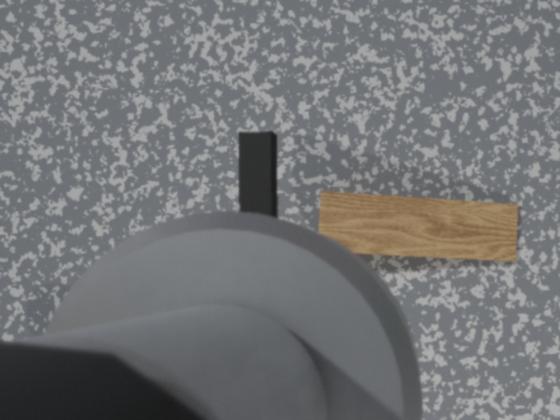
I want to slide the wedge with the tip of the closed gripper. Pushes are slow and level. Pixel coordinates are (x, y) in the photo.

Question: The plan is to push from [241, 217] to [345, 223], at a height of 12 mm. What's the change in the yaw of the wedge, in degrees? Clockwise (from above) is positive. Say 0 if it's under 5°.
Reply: 0
